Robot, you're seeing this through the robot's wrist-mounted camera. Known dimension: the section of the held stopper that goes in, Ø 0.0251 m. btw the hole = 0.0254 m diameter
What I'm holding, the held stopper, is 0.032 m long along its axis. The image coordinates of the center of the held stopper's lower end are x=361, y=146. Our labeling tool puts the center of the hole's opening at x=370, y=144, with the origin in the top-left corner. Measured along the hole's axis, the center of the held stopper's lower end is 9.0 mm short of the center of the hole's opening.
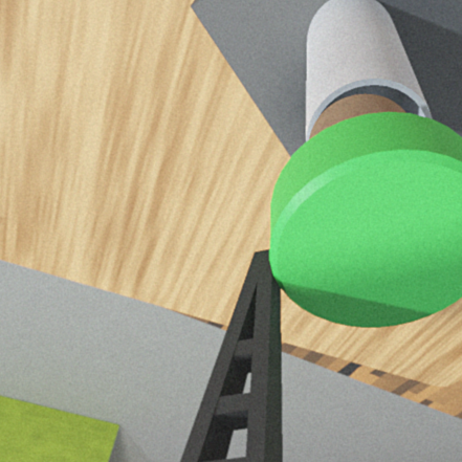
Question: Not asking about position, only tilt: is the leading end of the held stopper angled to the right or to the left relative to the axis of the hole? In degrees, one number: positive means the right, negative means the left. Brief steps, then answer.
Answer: Leading end at x=361, y=146
30 mm back along its center line: x=386, y=249
If it were straight, that would be at x=377, y=246
The difference has a component of 8.2 px to the right
At about 6.64 px/mm, that's 8.2 / 6.64 = 1.2 mm
Its rear end leans asin(1.2 / 30) = 2° that way, so its leading end points to the left
Answer: -2
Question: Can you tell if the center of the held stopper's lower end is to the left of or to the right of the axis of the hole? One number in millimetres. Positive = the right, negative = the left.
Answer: -1.9
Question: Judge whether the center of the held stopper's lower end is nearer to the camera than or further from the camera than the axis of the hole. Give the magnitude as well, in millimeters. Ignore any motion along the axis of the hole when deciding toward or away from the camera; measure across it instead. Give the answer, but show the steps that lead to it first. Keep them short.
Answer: Leading end at x=361, y=146, hole at x=370, y=144
Gap along the axis ≈ 9.0 mm
Pushed straight in, it lands at x=358, y=125
Its miss has a component of 20.8 px nearer to the camera
Scale that way ≈ 4.34 px/mm
Offset = 20.8 / 4.34 = 4.8 mm
Answer: nearer, 4.8 mm
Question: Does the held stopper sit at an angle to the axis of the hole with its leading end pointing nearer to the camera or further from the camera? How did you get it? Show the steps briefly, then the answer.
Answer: Leading end at x=361, y=146
30 mm back along its center line: x=386, y=249
If it were straight, that would be at x=377, y=246
The difference has a component of 5.5 px further from the camera
At about 4.97 px/mm, that's 5.5 / 4.97 = 1.1 mm
Its rear end leans asin(1.1 / 30) = 2° that way, so its leading end points nearer to the camera
Answer: nearer
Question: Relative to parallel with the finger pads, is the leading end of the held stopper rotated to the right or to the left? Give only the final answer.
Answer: left
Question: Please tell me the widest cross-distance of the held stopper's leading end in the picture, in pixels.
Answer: 108 px
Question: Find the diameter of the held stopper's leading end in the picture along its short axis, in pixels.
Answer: 95 px
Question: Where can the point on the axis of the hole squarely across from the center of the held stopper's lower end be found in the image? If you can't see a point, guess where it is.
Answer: x=374, y=166
